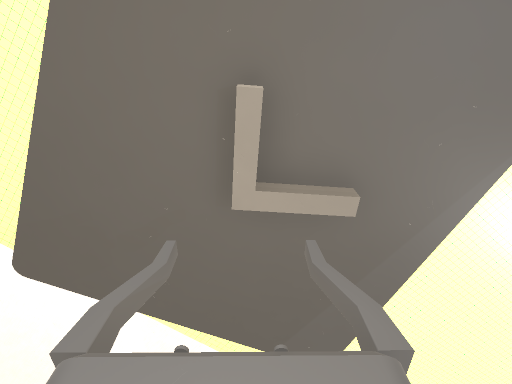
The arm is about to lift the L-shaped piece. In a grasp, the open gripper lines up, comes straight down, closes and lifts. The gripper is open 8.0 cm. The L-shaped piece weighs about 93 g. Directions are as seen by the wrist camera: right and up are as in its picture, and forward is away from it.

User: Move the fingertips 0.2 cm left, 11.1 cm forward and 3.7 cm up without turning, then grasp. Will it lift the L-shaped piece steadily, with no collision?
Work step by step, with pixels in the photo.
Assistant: Open fingertips: (205, 189) and (284, 189)
Their height above the table: 0.6 cm
Way in: a finger hits the L-shaped piece at (285, 200).
Answer: No.

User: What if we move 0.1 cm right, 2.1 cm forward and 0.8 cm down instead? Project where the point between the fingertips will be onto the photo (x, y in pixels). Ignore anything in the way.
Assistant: (244, 253)

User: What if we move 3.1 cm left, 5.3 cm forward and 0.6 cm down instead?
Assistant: (206, 241)

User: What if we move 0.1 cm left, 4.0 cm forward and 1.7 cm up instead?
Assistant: (242, 214)

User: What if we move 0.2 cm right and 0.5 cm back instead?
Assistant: (244, 249)
